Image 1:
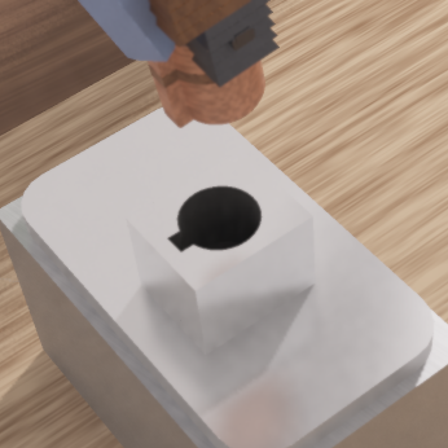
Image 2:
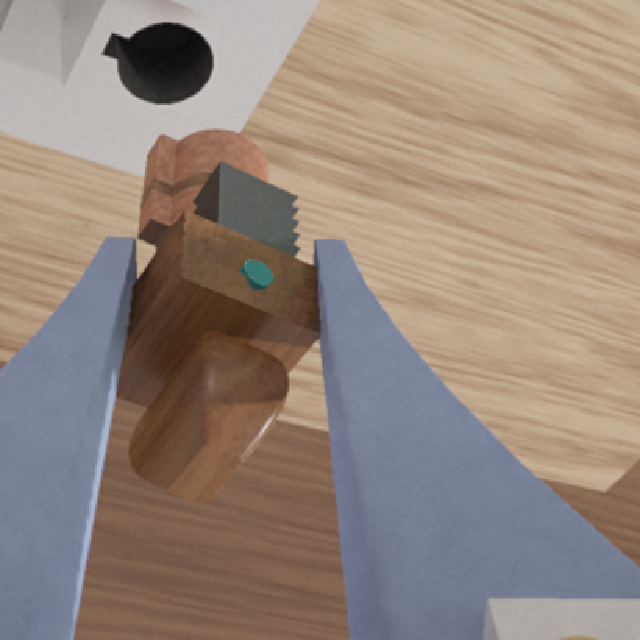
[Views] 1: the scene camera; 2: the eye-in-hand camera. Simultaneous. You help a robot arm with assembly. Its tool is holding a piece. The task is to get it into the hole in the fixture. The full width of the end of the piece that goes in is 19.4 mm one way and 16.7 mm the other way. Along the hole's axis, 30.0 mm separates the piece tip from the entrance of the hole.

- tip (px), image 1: (221, 90)
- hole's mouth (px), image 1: (219, 217)
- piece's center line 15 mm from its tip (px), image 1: (206, 34)
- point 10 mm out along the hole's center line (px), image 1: (215, 184)
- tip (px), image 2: (216, 169)
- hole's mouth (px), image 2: (165, 64)
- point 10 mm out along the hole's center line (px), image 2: (170, 97)
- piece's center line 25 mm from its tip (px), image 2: (212, 276)
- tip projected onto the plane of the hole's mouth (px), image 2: (196, 64)
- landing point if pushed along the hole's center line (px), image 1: (233, 199)
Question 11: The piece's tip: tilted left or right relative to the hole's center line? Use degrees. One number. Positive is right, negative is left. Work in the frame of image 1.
6
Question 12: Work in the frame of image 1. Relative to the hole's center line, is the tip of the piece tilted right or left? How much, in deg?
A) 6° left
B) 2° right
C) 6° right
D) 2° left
C
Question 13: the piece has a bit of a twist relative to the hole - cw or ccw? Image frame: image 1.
cw
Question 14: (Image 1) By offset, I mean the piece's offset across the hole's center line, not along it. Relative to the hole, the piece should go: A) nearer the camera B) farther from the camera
A
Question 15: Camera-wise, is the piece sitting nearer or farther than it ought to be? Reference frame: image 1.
farther
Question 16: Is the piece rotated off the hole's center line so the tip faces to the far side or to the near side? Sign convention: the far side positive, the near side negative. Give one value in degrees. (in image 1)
6
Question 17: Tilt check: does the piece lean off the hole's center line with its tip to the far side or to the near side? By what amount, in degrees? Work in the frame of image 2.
3° to the far side
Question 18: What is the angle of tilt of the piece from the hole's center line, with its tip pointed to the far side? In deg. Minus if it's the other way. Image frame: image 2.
3
